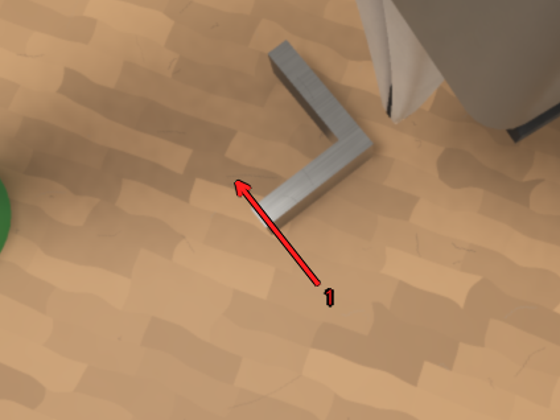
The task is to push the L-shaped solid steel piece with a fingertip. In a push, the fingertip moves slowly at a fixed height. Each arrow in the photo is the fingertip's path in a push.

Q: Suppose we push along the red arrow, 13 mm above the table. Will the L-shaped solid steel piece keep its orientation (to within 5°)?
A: No
